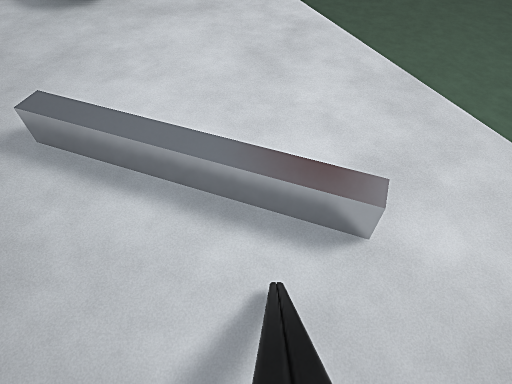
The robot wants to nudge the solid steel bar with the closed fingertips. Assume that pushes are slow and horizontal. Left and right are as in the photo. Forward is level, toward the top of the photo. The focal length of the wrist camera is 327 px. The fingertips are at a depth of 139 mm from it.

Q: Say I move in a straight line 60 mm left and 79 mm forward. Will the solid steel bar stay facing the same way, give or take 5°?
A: Yes.
